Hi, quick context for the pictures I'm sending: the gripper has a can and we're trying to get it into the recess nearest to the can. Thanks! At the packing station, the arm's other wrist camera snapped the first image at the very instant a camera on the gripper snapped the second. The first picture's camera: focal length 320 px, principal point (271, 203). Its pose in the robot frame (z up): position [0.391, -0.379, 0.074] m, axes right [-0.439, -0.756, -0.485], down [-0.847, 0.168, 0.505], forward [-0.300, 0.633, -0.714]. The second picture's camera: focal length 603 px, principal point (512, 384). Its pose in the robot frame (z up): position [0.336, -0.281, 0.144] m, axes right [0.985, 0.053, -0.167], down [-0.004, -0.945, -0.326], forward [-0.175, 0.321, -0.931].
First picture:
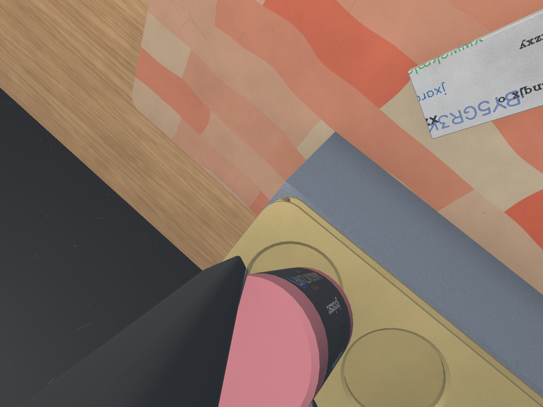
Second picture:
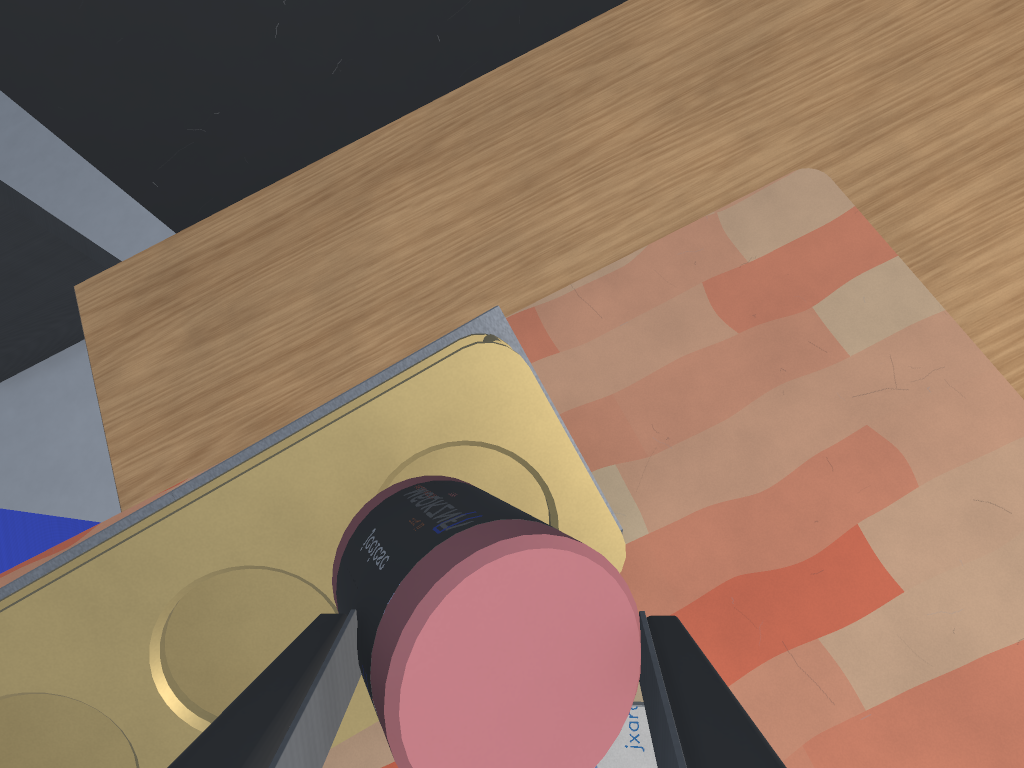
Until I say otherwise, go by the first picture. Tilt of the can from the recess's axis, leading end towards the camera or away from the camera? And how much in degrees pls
away, 10 deg
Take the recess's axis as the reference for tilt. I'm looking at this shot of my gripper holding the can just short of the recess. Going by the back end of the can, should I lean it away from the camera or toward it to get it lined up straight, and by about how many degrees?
Away from the camera, 10°
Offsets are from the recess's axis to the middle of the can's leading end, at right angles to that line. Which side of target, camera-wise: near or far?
Far.
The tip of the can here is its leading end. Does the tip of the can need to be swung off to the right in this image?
No.
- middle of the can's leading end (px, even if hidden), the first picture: (304, 316)
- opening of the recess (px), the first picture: (291, 291)
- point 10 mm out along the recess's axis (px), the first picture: (289, 298)
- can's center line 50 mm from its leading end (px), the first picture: (265, 340)
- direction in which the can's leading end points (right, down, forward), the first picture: [0.39, 0.13, 0.91]
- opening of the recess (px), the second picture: (464, 533)
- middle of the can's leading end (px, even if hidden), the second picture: (425, 565)
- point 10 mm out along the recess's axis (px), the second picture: (465, 548)
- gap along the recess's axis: 10.6 mm
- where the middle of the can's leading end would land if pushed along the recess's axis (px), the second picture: (426, 548)
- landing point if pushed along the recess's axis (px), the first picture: (305, 307)
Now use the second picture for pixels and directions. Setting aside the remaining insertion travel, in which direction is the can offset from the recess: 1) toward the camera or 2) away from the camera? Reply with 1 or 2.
2
